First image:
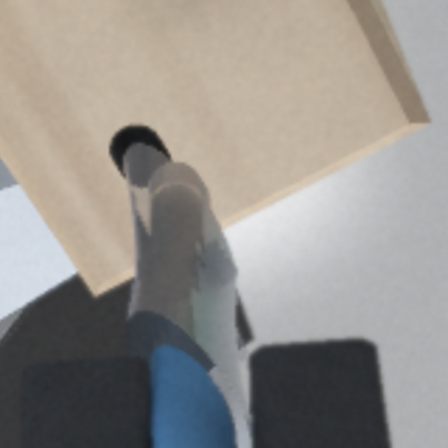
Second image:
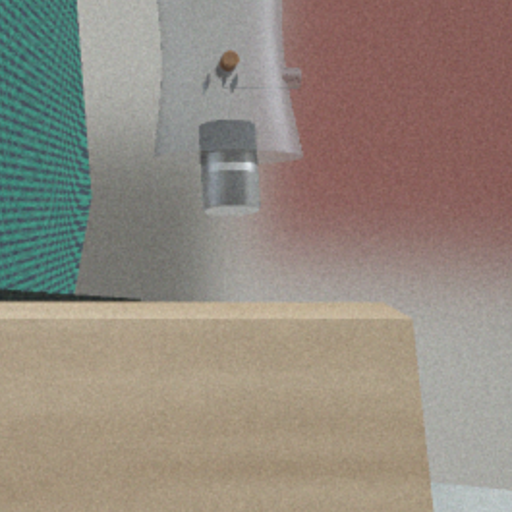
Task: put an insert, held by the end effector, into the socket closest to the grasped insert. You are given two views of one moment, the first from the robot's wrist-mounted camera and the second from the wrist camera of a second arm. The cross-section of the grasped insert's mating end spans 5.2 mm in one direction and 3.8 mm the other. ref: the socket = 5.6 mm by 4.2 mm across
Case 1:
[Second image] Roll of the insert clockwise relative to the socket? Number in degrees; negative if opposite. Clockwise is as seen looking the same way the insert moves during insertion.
0

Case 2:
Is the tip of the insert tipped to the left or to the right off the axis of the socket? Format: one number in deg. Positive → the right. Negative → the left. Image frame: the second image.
0

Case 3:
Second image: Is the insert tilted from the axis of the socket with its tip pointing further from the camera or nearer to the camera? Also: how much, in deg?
Further, 1°

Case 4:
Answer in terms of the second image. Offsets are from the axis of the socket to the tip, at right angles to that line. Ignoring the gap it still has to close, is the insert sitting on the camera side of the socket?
No

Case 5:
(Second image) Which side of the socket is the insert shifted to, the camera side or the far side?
The far side, 3.0 mm.

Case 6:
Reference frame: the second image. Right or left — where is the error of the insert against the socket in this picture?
Left
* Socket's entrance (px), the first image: (140, 156)
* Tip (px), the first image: (179, 192)
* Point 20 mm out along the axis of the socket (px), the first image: (147, 280)
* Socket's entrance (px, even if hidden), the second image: (252, 318)
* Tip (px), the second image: (231, 210)
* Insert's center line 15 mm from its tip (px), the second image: (222, 57)
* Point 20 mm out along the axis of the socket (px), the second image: (237, 98)
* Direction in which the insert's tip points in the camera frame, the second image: [0.00, 0.97, -0.25]
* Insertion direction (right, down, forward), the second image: [0.00, 0.97, -0.26]
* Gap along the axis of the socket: 10.4 mm
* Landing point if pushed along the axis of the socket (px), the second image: (238, 324)
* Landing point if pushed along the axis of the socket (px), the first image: (174, 133)
